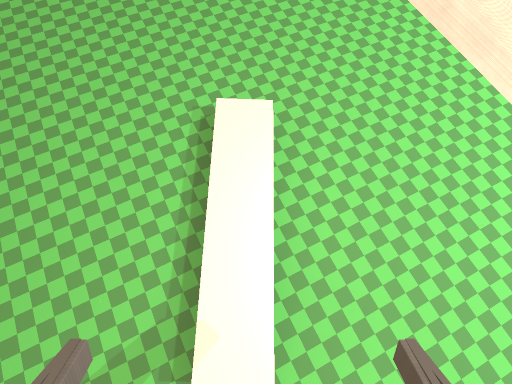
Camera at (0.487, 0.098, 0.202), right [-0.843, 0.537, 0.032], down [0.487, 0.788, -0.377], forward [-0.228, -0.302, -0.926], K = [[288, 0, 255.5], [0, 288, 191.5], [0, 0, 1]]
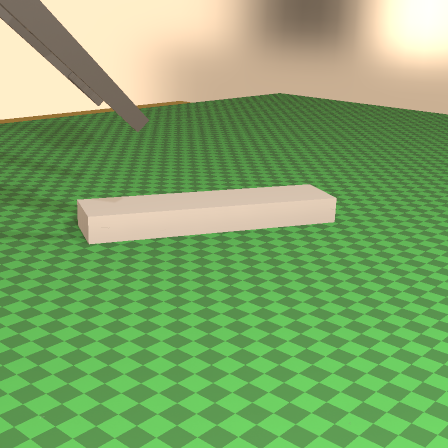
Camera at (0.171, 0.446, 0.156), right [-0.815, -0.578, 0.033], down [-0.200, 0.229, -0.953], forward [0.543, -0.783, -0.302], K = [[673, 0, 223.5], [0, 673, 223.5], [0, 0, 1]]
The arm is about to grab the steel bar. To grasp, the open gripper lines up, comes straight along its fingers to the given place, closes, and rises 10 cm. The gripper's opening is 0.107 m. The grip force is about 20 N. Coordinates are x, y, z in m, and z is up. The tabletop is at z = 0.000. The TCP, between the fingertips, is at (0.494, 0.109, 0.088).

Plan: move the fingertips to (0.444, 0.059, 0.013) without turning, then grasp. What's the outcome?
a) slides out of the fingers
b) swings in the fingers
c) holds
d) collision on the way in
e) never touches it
c
